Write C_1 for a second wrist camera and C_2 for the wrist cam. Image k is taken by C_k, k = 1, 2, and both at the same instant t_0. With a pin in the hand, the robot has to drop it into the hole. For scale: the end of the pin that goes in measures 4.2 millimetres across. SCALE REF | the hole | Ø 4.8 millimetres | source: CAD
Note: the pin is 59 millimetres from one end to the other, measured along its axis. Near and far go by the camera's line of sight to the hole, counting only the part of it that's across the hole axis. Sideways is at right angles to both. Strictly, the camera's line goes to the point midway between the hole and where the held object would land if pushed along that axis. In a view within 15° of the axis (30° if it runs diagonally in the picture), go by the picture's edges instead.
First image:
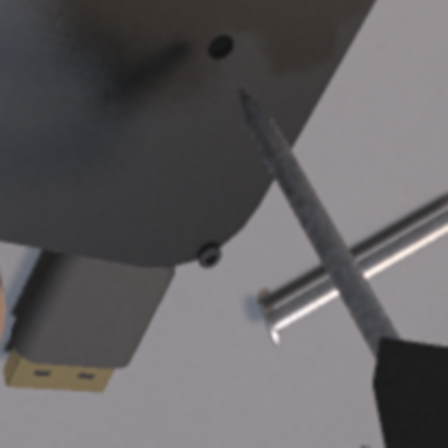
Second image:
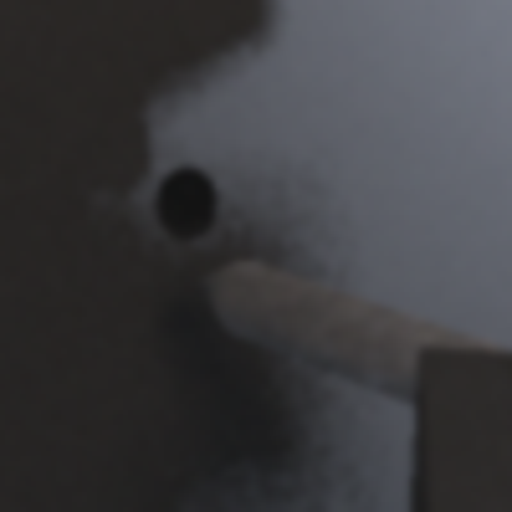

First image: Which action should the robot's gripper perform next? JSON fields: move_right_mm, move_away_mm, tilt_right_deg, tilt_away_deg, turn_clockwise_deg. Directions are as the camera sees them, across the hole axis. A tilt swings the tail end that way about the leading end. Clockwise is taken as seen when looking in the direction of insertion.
{"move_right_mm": 0.8, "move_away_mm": 0.8, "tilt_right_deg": 1, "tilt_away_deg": -21, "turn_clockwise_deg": 0}
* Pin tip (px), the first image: [240, 89]
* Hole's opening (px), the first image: [220, 47]
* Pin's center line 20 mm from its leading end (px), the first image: [308, 208]
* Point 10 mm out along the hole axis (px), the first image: [243, 85]
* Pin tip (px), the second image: [204, 283]
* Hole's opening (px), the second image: [186, 203]
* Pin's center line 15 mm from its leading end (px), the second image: [305, 320]
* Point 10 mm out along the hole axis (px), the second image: [205, 258]
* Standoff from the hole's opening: 11.0 mm
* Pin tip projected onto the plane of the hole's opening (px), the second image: [184, 220]
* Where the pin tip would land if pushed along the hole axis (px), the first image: [215, 46]
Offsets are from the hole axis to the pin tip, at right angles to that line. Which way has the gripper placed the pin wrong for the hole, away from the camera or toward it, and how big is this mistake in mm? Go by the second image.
Away from the camera, 1.0 mm.
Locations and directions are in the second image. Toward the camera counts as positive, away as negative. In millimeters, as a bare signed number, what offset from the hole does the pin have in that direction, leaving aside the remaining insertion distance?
-1.0
